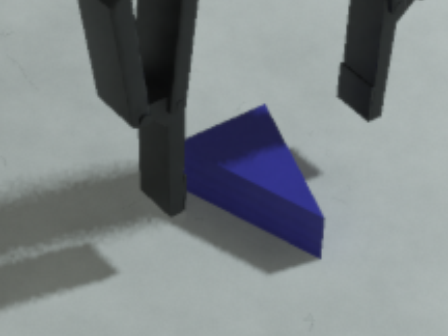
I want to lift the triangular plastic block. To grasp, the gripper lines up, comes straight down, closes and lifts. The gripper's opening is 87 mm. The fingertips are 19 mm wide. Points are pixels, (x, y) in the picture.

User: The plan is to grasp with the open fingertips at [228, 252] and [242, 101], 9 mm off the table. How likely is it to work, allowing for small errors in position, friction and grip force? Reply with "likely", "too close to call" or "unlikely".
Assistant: too close to call
